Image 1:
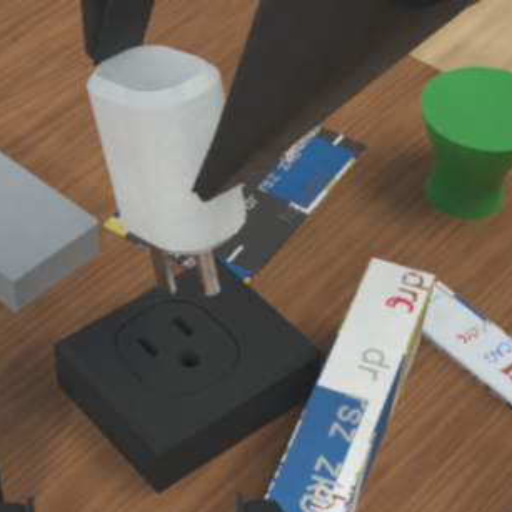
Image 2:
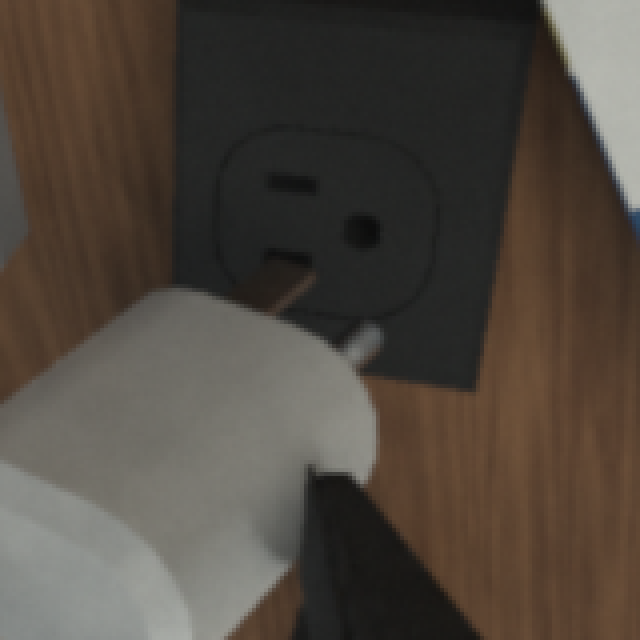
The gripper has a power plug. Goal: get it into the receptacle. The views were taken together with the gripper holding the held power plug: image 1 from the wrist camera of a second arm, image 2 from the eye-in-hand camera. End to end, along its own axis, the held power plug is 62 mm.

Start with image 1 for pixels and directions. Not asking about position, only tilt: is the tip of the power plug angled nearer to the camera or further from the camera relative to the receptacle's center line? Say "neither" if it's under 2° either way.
Nearer

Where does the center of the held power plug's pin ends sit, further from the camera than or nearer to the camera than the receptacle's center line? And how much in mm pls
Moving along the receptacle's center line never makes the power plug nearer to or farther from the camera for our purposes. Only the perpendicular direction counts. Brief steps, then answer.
Image 1: tip at [197, 284], receptacle at [176, 346]
Image 2: tip at [326, 321], receptacle at [322, 226]
Let g be the gap along the axis, d the offset away from image 1's camera, and s the offset to the right in image 1
s ≈ 5.1 mm
In image 1 it looks 16.6 mm out along the axis: 0.65 g + 0.76 d - 0.01 s = 16.6
In image 2 it looks 11.2 mm out along the axis: 0.48 g - 0.36 d - 0.8 s = 11.2
Solving: g = 29.4 mm, d = -3.2 mm
Answer: Nearer, 3.2 mm

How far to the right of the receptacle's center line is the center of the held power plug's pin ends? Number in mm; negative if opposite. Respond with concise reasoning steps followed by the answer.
Tip at [197, 284], receptacle at [176, 346]
Gap along the axis ≈ 29.5 mm
Pushed straight in, it lands at [194, 356]
Its miss has a component of 18.0 px to the right
Scale that way ≈ 3.51 px/mm
Offset = 18.0 / 3.51 = 5.1 mm
Answer: 5.1

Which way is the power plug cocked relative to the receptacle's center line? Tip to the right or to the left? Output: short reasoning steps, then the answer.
Tip at [197, 284]
50 mm back along its center line: [159, 112]
If it were straight, that would be at [203, 137]
The difference has a component of 45.4 px to the left
At about 4.23 px/mm, that's 45.4 / 4.23 = 10.7 mm
Its tail end leans asin(10.7 / 50) = 12° that way, so its tip points to the right
Answer: Right

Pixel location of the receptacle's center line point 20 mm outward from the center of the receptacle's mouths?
[178, 299]

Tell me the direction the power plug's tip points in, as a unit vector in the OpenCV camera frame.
[0.21, 0.77, 0.60]

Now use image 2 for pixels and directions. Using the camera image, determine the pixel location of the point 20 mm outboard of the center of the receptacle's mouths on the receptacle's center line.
[296, 291]

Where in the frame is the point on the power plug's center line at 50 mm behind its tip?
[98, 529]

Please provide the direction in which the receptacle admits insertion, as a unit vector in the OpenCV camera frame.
[0.30, -0.53, 0.79]

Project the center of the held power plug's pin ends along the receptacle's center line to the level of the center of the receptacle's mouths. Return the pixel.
[362, 220]

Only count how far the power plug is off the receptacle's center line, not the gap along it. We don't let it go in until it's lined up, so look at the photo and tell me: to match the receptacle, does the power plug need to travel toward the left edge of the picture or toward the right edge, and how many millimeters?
Toward the left edge, 5.1 mm

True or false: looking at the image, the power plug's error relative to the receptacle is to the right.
True
